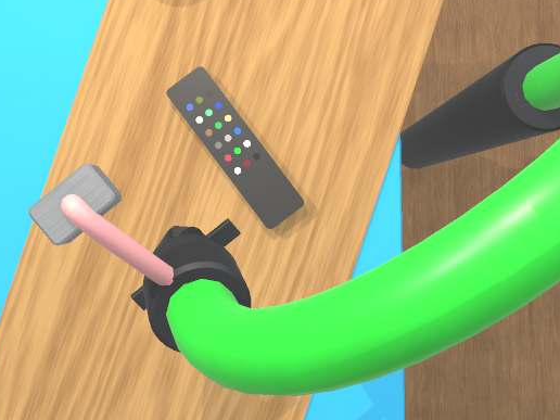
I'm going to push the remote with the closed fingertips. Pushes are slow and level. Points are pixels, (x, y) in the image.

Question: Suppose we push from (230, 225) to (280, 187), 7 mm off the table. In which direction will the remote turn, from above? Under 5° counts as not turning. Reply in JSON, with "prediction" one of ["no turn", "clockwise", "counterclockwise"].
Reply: {"prediction": "counterclockwise"}
